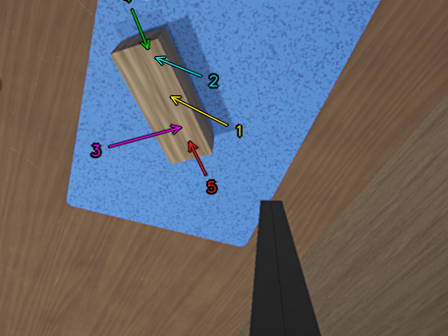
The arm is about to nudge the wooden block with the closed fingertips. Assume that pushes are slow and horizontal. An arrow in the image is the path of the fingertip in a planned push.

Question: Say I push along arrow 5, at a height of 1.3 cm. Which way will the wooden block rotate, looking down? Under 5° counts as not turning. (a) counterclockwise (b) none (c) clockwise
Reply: b

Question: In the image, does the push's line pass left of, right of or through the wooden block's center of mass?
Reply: Through it

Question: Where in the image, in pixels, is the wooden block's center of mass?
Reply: (168, 99)

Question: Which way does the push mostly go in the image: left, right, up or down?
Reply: up
